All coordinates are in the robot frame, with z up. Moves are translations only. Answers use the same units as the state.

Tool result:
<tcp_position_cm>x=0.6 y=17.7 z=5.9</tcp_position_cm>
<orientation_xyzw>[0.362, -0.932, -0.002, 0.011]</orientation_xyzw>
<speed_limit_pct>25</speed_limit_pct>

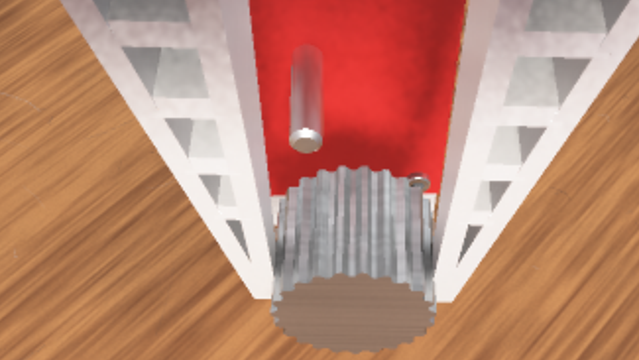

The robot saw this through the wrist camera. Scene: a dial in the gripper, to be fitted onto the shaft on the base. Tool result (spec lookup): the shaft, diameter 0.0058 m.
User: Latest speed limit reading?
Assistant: 25%
